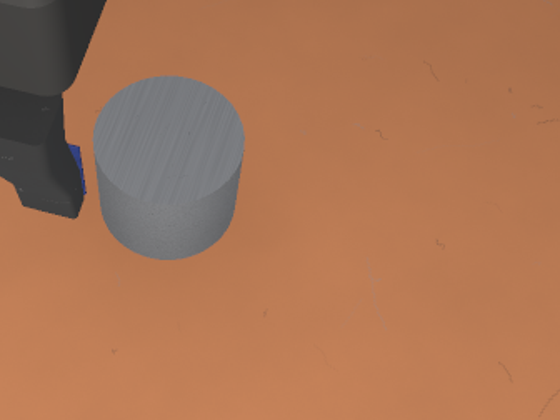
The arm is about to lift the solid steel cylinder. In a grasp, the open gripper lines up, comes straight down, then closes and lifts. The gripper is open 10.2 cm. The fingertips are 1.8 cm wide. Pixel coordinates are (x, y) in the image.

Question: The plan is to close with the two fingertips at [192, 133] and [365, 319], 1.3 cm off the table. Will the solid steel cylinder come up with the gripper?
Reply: No.
